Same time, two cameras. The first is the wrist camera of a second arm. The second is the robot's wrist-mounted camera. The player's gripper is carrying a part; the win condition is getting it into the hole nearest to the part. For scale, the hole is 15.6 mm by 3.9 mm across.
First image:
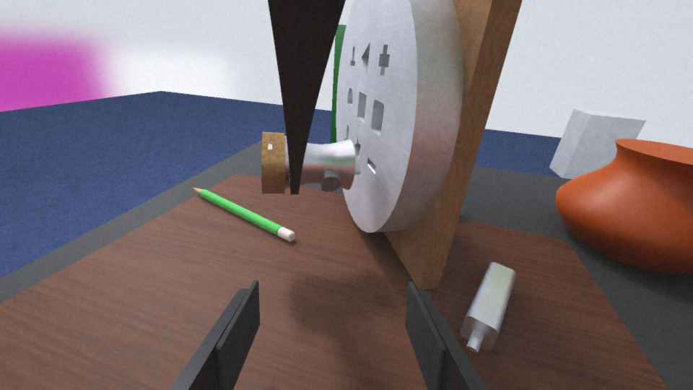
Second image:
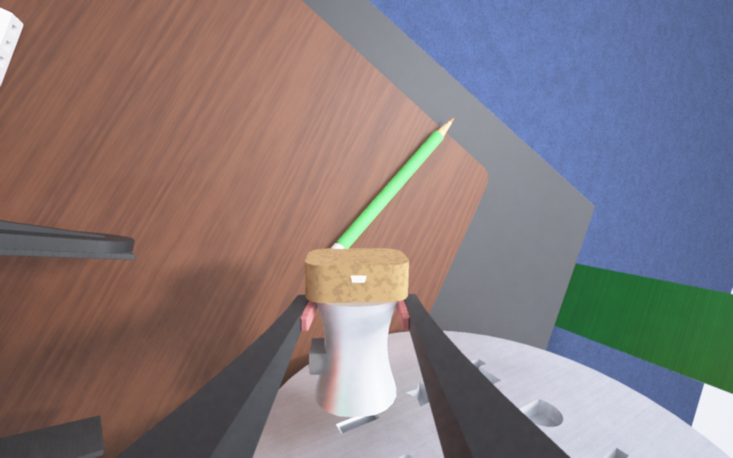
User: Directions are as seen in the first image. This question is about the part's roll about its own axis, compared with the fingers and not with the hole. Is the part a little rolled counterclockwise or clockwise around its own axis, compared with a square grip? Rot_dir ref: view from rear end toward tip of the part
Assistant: counterclockwise

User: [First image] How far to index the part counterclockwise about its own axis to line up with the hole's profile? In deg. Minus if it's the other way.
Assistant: 24

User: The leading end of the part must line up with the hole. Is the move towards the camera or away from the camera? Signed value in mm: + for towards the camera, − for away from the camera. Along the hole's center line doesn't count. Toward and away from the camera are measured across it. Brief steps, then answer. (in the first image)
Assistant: The first image: tip at (358, 165), hole at (371, 165)
The second image: tip at (355, 402), hole at (358, 421)
Let g be the gap along the axis, d the offset away from the first image's camera, and s the offset downward in the first image
s ≈ -0.3 mm
In the first image it looks 8.3 mm out along the axis: 0.95 g + 0.32 d = 8.3
In the second image it looks -1.1 mm across the axis (right is positive): 0.68 d - 0.74 s = -1.1
Solving: g = 9.4 mm, d = -1.9 mm
Final answer: -1.9
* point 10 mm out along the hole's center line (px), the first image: (356, 165)
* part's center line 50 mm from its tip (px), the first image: (278, 162)
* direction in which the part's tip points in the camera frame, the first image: [0.97, 0.00, 0.25]
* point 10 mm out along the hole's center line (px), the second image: (357, 398)
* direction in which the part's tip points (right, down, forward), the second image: [-0.02, 0.99, 0.17]
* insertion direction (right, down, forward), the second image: [0.01, 0.99, 0.13]
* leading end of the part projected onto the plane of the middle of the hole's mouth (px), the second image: (355, 424)
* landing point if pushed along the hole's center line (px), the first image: (372, 164)

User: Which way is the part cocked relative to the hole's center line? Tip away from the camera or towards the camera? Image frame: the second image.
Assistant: away

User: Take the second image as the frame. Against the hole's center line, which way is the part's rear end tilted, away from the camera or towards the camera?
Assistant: towards

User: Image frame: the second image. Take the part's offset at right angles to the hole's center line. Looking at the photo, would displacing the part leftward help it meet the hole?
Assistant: No

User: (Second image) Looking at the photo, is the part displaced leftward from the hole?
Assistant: Yes
